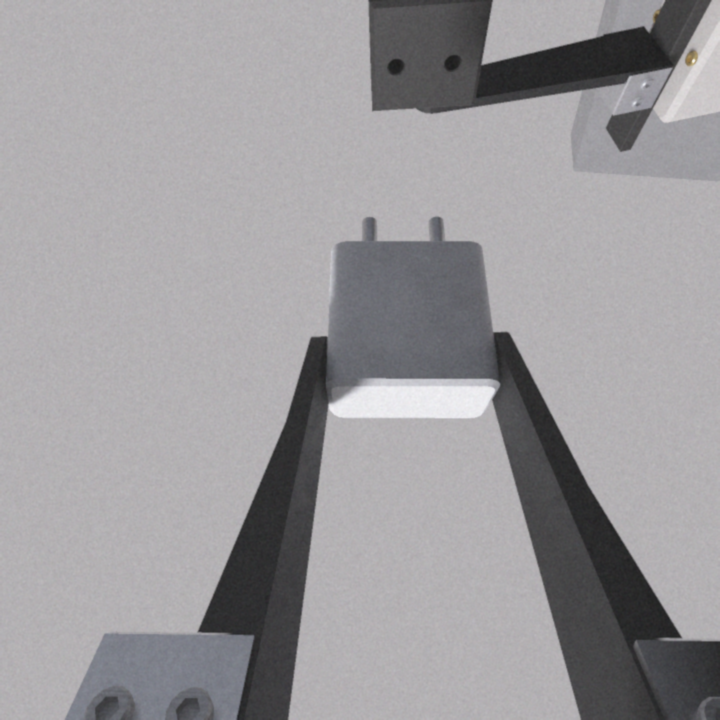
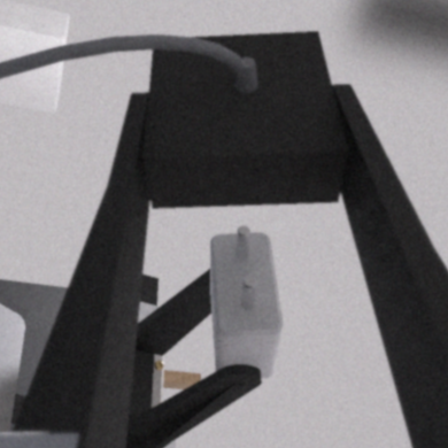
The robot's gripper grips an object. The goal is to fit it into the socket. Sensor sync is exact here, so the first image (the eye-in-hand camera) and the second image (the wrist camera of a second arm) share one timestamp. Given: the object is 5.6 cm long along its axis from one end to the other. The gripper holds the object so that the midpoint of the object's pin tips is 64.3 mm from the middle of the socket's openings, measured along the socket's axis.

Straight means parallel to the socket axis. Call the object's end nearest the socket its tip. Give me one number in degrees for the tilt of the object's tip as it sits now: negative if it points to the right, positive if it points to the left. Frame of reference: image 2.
-2°

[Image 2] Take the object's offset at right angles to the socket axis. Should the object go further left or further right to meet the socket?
left

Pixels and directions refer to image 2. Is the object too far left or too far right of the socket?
right

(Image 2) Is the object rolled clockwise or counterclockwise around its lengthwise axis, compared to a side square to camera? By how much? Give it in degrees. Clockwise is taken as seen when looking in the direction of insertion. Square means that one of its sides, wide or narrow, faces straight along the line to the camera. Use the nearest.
Clockwise, 10°

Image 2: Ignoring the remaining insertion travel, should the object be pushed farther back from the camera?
No.

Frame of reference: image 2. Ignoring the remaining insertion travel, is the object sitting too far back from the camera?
Yes.

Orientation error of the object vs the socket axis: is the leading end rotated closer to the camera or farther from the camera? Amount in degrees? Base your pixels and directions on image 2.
Closer, 1°

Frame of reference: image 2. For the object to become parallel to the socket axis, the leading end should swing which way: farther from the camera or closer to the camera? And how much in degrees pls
Farther, 1°

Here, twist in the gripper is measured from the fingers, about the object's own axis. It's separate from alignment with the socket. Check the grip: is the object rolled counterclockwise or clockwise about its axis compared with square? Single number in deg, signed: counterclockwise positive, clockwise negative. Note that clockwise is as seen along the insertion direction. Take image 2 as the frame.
-3
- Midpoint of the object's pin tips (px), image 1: (402, 220)
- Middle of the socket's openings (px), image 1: (424, 65)
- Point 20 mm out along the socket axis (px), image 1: (429, 106)
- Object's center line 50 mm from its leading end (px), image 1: (409, 378)
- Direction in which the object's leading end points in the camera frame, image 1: [0.01, -0.89, 0.45]
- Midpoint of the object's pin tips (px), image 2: (246, 254)
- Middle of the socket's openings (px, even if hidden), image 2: (245, 141)
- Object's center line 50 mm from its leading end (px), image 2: (241, 323)
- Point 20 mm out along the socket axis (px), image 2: (245, 196)
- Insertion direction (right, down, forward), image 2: [-0.06, -0.69, -0.72]
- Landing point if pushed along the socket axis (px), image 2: (249, 108)
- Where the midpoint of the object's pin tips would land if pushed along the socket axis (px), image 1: (391, 71)
